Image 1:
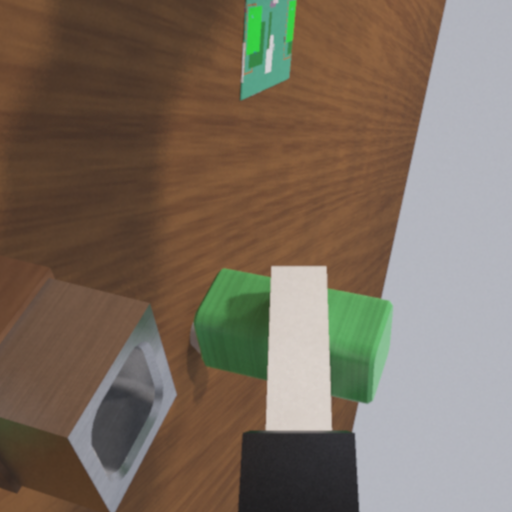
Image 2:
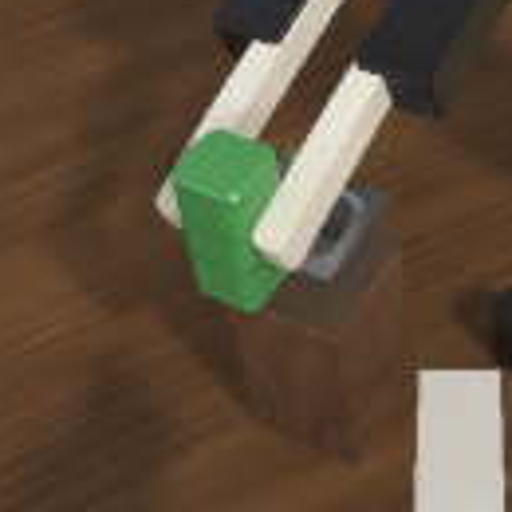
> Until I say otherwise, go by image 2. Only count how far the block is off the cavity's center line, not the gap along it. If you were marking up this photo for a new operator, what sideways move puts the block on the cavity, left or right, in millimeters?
Right, 15.6 mm

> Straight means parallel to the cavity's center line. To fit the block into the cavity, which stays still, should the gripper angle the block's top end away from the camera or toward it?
Angle the top end 2 degrees away from the camera.

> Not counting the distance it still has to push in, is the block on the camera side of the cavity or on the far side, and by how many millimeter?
On the camera side, 20.3 mm.

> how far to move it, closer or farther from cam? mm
farther, 20.3 mm
